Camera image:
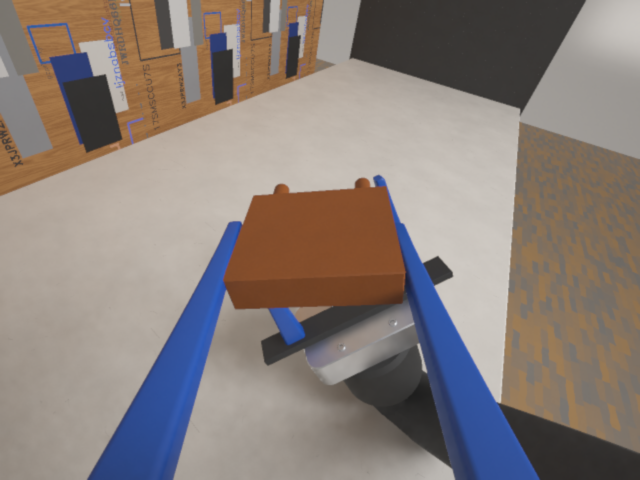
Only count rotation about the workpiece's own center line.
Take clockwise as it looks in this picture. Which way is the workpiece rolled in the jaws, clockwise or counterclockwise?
counterclockwise
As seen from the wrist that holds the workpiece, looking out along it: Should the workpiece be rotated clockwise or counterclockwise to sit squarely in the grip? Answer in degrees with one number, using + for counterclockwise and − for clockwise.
-7
